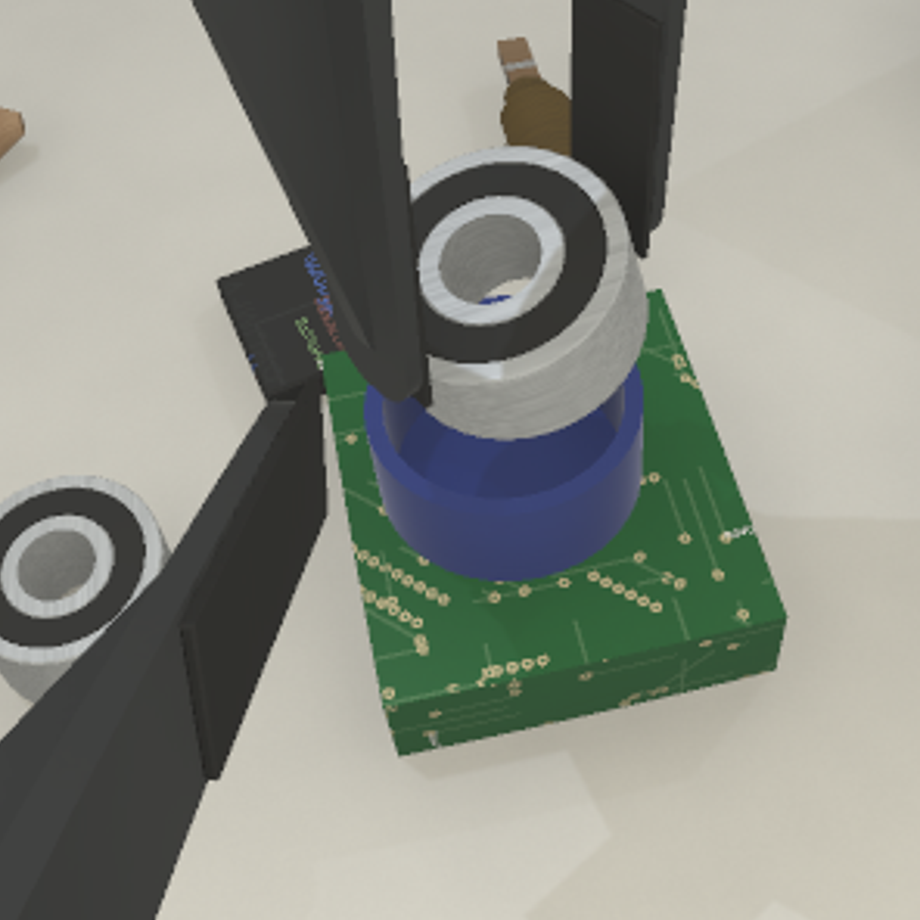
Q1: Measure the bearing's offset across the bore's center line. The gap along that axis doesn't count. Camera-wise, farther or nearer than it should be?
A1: Nearer

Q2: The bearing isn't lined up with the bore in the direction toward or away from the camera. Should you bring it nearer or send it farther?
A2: Farther

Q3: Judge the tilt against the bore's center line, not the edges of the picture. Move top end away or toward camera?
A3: away

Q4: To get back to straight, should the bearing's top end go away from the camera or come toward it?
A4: Away

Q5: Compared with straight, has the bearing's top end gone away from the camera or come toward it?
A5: Toward

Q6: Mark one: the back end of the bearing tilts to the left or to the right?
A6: left

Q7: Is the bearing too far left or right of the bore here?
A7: right

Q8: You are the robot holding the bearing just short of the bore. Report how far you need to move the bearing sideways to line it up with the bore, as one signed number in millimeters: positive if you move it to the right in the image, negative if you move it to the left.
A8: -2.9 mm

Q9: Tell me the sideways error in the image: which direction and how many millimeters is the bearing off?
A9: Right, 2.9 mm
